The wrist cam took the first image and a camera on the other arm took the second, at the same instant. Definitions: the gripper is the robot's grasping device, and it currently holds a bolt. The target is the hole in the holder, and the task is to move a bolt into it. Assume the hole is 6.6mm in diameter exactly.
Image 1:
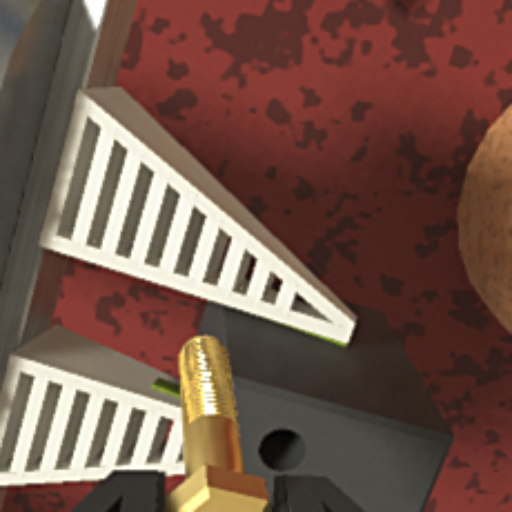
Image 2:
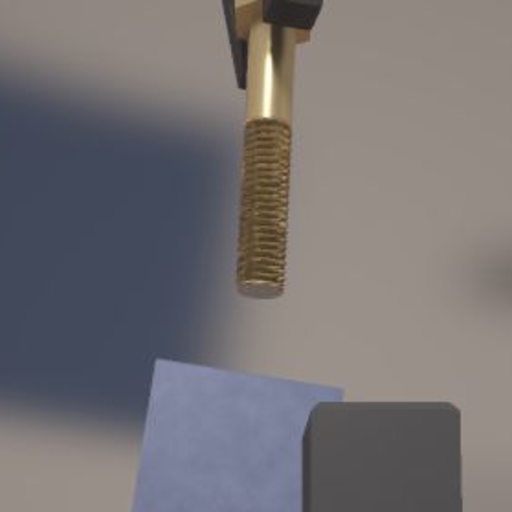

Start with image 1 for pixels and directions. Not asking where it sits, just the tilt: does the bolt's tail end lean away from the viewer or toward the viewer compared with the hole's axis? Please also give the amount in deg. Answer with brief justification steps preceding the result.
Tip at (203, 356)
30 mm back along its center line: (216, 488)
If it were straight, that would be at (207, 473)
The difference has a component of 16.5 px away from the viewer
At about 9.63 px/mm, that's 16.5 / 9.63 = 1.7 mm
Its tail end leans asin(1.7 / 30) = 3° that way, so its tip points toward the viewer
Answer: 3° away
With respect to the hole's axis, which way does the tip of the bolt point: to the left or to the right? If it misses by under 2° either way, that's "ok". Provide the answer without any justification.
ok
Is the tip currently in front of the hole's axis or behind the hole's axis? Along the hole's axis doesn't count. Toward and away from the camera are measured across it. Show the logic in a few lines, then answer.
Image 1: tip at (203, 356), hole at (282, 450)
Image 2: tip at (259, 291), hole at (368, 412)
Let g be the gap along the axis, d the offset away from image 1's camera, and s the offset to the right in image 1
s ≈ -8.6 mm
In image 1 it looks -12.8 mm out along the axis: 0.45 g + 0.89 d + 0.06 s = -12.8
In image 2 it looks 14.3 mm out along the axis: 0.99 g - 0.07 d - 0.12 s = 14.3
Solving: g = 12.0 mm, d = -19.9 mm
Answer: in front
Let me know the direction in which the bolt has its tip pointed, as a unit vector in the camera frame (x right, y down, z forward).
[-0.06, -0.37, 0.93]
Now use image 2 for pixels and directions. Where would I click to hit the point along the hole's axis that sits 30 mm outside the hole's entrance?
(366, 200)
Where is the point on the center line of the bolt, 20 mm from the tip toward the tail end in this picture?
(267, 133)
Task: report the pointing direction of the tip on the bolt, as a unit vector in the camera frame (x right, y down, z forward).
[-0.04, 0.99, -0.15]
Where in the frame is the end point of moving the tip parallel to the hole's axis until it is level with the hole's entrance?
(259, 392)
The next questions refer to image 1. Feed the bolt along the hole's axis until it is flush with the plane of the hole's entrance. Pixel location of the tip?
(202, 324)
